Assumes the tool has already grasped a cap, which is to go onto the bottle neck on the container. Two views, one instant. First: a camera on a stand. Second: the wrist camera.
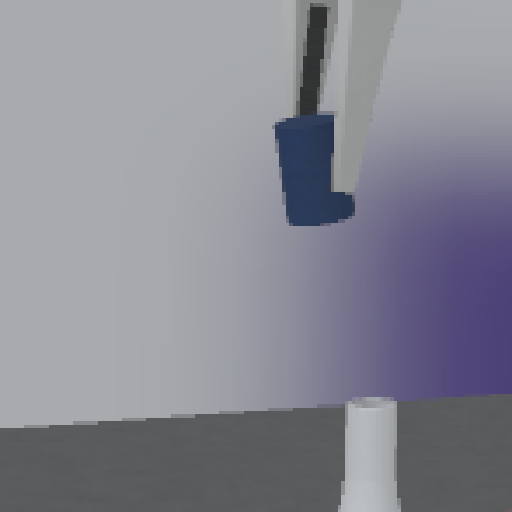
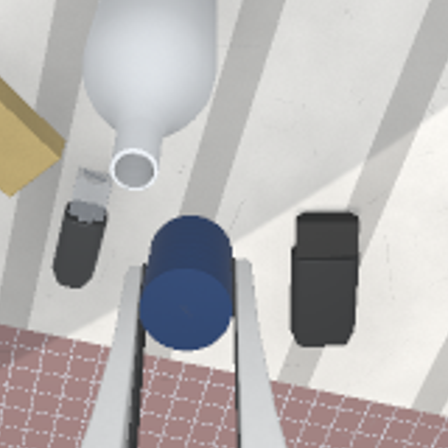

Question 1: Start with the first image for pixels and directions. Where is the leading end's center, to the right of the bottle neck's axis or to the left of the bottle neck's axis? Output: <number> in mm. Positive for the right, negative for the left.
-11

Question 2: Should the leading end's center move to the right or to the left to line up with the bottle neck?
Right

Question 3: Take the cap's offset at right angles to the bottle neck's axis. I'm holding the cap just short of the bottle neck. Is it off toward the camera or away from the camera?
It's off away from the camera.

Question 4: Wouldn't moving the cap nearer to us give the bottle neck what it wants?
Yes

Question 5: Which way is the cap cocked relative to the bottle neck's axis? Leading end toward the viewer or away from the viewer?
Away
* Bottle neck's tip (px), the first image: (371,402)
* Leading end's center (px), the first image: (321,218)
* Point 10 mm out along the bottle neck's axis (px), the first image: (372,352)
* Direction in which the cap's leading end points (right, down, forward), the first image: [0.11, 0.99, 0.11]
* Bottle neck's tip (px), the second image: (134,170)
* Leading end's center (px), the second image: (191,252)
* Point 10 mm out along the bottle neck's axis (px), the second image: (130,196)
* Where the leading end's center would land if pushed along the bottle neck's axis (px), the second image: (195,149)
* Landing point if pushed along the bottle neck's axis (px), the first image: (318,394)

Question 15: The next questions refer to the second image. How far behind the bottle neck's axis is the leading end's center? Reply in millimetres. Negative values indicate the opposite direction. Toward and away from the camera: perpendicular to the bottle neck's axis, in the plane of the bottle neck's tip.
-6
